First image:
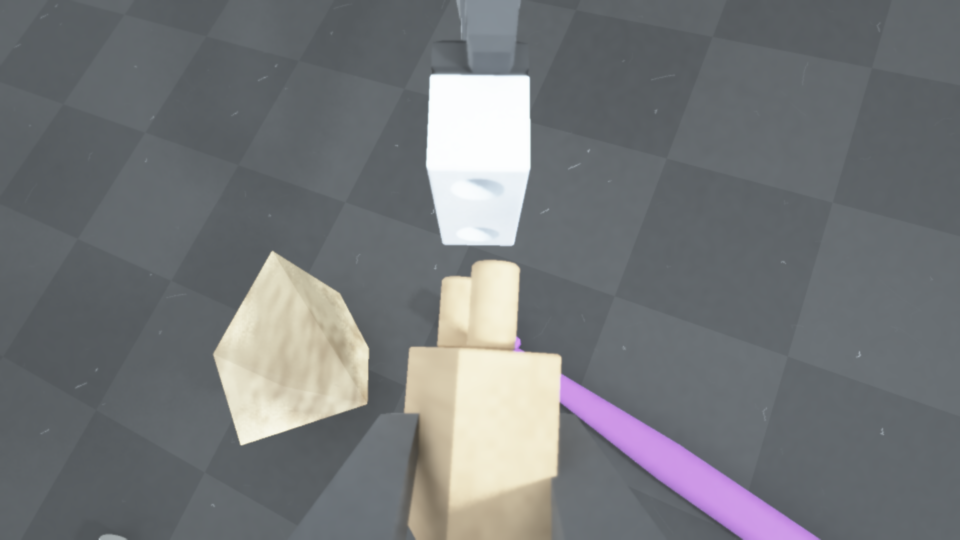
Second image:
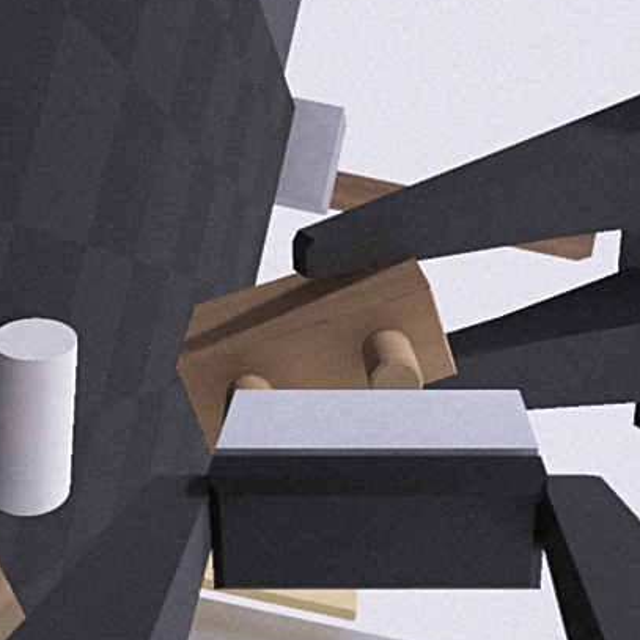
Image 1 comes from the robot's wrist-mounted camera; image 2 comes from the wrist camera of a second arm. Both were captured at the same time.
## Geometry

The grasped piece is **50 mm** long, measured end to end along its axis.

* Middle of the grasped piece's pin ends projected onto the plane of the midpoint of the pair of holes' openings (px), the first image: (477, 228)
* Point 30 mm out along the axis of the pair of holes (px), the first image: (475, 377)
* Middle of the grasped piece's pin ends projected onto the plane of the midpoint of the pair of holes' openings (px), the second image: (318, 439)
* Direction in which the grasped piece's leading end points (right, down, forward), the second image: [0.10, 0.25, -0.96]
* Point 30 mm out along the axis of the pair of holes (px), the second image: (377, 353)
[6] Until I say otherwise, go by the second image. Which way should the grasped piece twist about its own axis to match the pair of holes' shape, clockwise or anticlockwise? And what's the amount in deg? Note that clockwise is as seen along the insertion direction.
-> Anticlockwise, 17 deg
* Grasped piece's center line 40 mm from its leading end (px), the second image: (314, 323)
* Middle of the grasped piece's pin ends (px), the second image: (322, 409)
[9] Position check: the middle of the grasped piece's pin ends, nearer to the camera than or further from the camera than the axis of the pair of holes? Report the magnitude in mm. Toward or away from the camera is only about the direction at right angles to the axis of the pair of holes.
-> Further, 0.7 mm
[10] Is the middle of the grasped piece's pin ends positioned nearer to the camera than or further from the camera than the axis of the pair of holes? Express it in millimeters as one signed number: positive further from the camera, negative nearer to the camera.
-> 0.7
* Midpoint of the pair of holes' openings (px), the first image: (478, 214)
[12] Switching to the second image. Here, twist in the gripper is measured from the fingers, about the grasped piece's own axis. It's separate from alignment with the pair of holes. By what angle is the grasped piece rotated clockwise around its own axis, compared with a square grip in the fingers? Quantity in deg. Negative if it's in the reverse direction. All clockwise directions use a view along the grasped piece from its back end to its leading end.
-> 17
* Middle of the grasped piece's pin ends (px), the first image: (476, 272)
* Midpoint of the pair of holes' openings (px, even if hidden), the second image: (377, 438)
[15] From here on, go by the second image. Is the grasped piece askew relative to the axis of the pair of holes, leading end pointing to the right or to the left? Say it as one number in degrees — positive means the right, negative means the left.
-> 6
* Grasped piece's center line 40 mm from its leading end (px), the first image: (463, 483)
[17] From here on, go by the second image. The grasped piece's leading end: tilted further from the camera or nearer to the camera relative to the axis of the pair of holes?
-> Nearer
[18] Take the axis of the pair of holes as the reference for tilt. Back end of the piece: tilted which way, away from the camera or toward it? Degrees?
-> Away from the camera, 3°
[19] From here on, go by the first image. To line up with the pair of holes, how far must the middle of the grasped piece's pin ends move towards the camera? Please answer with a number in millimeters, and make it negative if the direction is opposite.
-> 8.3
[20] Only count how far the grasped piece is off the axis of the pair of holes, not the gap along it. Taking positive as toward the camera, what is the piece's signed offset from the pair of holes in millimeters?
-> -8.3 mm
